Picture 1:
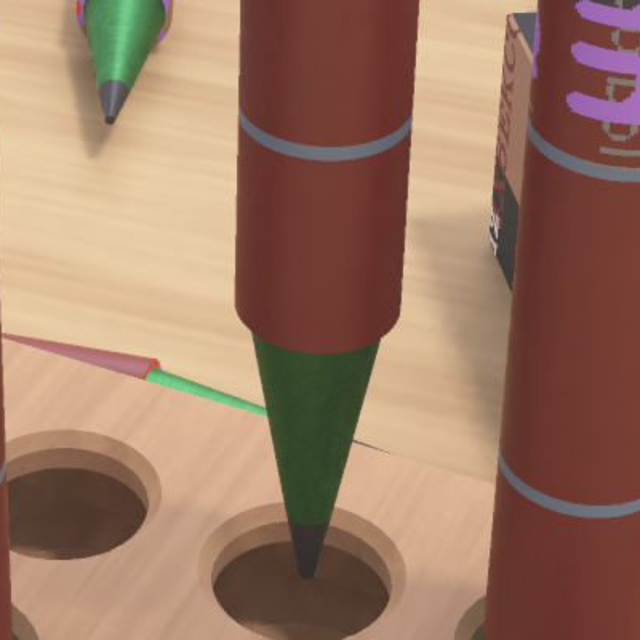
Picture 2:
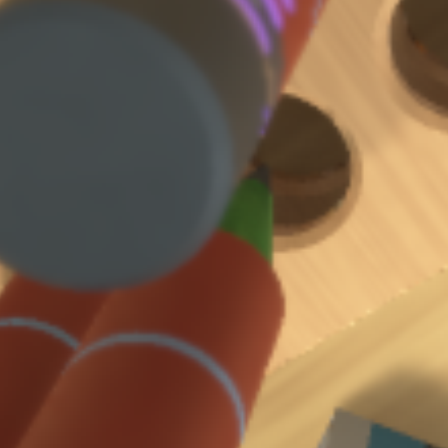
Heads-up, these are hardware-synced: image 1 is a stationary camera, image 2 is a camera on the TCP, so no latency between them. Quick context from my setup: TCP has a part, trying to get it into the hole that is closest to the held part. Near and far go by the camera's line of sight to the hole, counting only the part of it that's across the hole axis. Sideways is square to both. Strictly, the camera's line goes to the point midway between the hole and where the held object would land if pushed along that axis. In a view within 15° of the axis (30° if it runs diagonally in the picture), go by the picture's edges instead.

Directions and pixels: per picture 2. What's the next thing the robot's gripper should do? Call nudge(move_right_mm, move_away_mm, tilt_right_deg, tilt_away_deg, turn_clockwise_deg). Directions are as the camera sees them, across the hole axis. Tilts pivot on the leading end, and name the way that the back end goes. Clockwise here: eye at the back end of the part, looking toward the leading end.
nudge(0.9, -0.4, 0, 0, 0)
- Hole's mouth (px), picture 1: [301, 569]
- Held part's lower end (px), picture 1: [306, 573]
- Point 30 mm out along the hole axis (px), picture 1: [309, 372]
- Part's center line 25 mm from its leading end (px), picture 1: [313, 410]
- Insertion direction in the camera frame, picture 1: [0.01, 0.87, 0.49]
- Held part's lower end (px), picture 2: [264, 170]
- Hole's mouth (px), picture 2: [271, 170]
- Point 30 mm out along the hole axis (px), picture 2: [230, 262]
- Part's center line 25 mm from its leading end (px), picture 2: [229, 245]
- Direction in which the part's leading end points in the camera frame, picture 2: [0.00, -0.39, 0.92]
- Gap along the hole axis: 0.2 mm
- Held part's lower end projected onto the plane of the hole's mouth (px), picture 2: [264, 169]
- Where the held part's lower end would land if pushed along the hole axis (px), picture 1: [306, 574]
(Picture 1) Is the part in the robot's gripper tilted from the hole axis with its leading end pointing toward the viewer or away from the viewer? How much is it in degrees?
0°
